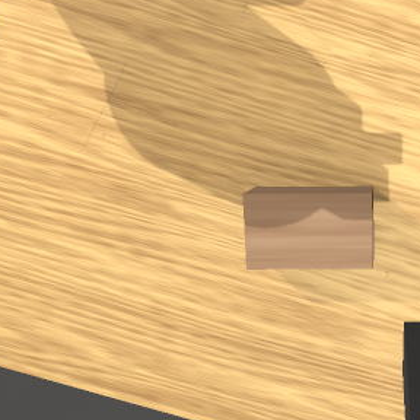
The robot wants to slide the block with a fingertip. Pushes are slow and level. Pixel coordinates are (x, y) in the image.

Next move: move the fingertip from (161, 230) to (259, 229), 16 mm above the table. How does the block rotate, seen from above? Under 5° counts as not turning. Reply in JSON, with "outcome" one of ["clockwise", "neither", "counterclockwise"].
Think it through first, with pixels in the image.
In the image, it goes mostly right.
The center of mass is at (311, 226).
The push's line passes through the center of mass.
Pushing right, through the center of mass, slides it with almost no turn.
Answer: {"outcome": "neither"}
